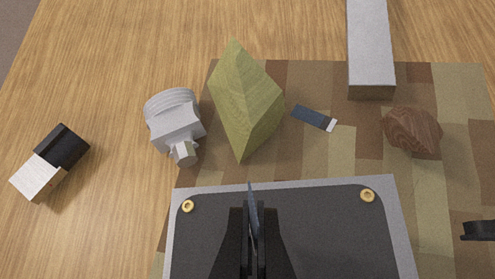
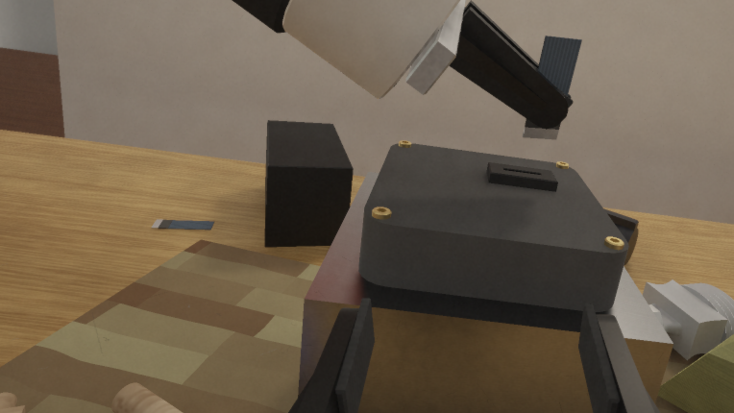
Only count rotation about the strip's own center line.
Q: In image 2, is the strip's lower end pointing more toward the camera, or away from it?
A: Away
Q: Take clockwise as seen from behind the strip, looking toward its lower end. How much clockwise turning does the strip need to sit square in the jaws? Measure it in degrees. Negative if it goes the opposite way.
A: 12
